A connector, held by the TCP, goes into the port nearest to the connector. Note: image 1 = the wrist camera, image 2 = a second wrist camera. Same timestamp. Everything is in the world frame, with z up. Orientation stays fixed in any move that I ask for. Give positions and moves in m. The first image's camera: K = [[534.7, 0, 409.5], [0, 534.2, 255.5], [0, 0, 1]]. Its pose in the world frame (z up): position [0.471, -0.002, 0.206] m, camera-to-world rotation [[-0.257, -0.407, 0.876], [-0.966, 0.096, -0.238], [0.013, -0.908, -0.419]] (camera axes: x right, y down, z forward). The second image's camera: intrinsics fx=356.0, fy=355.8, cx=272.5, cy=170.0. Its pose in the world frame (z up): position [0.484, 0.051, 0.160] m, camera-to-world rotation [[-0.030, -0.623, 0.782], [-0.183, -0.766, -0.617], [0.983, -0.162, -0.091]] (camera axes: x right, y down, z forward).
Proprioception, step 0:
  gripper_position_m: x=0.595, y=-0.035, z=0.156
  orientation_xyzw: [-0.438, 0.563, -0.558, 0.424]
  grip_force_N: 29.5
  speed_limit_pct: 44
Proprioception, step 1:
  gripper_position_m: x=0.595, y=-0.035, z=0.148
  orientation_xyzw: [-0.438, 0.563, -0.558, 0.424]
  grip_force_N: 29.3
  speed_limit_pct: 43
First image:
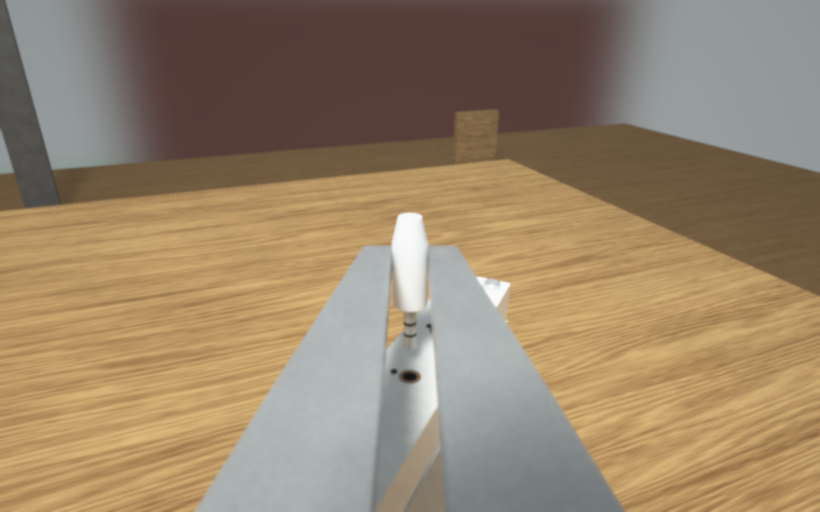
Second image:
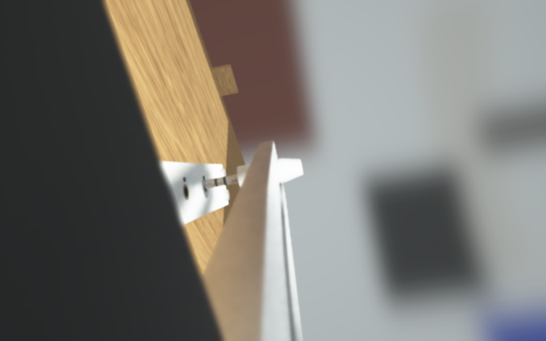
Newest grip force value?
29.3 N

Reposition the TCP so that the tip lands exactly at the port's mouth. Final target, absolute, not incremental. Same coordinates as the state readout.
x=0.591, y=-0.034, z=0.141

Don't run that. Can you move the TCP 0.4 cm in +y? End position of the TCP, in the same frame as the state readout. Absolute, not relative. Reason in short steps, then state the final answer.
Now at x=0.595, y=-0.035, z=0.148
Move by x=0.000, y=0.004, z=0.000
x: 0.595 + 0.000 = 0.595
y: -0.035 + 0.004 = -0.031
z: 0.148 + 0.000 = 0.148
Answer: x=0.595, y=-0.031, z=0.148

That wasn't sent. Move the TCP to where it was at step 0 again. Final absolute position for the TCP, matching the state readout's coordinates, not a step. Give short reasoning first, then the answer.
Now at x=0.595, y=-0.035, z=0.148
Move by x=0.000, y=0.000, z=0.008
x: 0.595 + 0.000 = 0.595
y: -0.035 + 0.000 = -0.035
z: 0.148 + 0.008 = 0.156
Answer: x=0.595, y=-0.035, z=0.156
